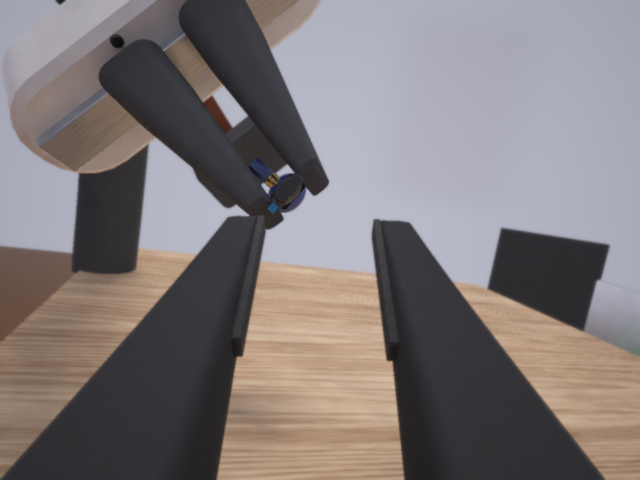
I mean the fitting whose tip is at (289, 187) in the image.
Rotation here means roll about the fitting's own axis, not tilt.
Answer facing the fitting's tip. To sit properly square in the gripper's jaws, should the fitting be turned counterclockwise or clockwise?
clockwise
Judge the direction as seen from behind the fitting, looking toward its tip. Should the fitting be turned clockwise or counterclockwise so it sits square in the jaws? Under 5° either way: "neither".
counterclockwise
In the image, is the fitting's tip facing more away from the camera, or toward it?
toward
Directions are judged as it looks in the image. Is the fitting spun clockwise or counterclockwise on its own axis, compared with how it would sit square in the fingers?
counterclockwise
